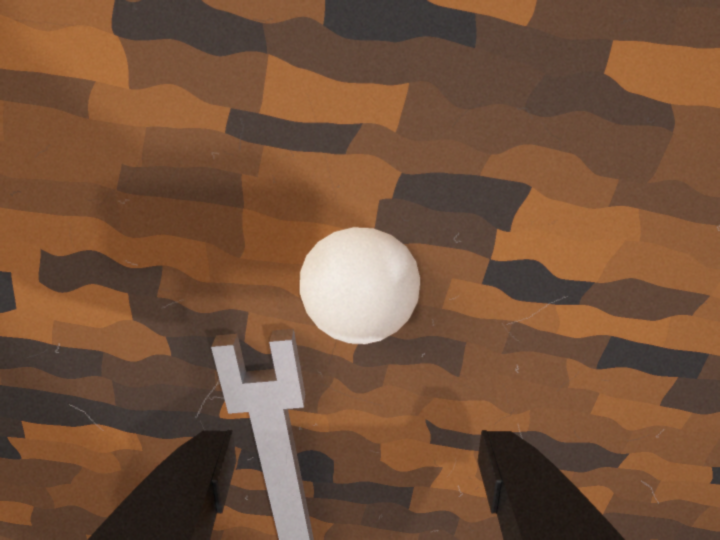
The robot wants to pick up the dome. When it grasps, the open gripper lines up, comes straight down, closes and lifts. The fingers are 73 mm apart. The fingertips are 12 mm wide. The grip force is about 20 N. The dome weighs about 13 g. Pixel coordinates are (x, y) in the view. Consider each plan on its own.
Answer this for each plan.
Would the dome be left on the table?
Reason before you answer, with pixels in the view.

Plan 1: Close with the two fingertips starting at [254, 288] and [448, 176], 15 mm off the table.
Way in: clear.
Between the pads: nothing. They close 1 mm to the side of it.
Answer: Yes

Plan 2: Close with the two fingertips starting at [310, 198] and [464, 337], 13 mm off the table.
Way in: clear.
The fingers overlap it by 6 mm from their tips.
They meet a corner or a slope.
That's too steep for friction to hold.
Answer: Yes
